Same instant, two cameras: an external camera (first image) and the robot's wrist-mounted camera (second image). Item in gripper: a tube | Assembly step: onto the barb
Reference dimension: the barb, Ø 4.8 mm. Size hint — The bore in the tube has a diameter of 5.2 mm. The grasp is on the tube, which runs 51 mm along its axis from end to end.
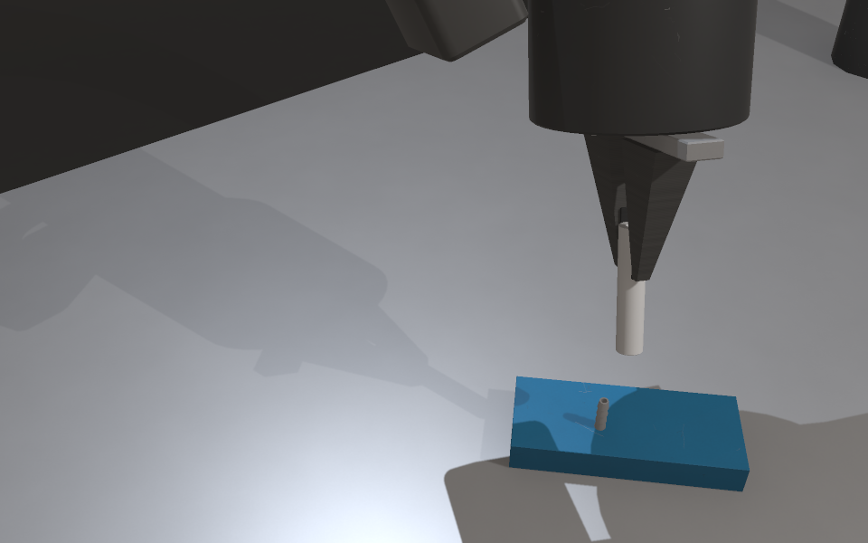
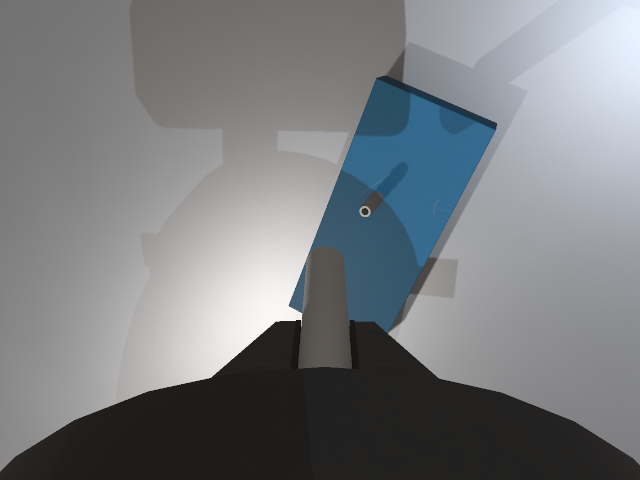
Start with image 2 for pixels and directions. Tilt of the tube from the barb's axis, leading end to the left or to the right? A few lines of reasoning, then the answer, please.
Leading end at [325, 262]
30 mm back along its center line: [325, 324]
If it were straight, that would be at [280, 316]
The difference has a component of 42.7 px to the right
At about 4.29 px/mm, that's 42.7 / 4.29 = 10.0 mm
Its back end leans asin(10.0 / 30) = 19° that way, so its leading end points to the left
Answer: left
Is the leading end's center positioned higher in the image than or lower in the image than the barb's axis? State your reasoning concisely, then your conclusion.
Leading end at [325, 262], barb at [365, 211]
Gap along the axis ≈ 30.1 mm
Pushed straight on, it lands at [355, 226]
Its miss has a component of 16.0 px toward the bottom of the picture
Scale that way ≈ 2.89 px/mm
Offset = 16.0 / 2.89 = 5.5 mm
Answer: lower
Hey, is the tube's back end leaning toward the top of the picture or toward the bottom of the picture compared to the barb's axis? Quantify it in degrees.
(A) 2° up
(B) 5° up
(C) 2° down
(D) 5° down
C
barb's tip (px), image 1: [604, 400]
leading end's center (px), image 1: [629, 350]
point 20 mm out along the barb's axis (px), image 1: [609, 365]
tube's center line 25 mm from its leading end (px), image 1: [630, 290]
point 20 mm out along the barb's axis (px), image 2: [346, 232]
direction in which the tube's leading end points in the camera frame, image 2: [0.00, -0.41, 0.91]
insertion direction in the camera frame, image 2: [0.33, -0.36, 0.87]
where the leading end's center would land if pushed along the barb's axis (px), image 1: [619, 403]
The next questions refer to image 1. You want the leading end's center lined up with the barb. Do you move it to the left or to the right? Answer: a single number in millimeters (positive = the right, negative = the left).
-6.3
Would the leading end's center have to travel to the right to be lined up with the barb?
no
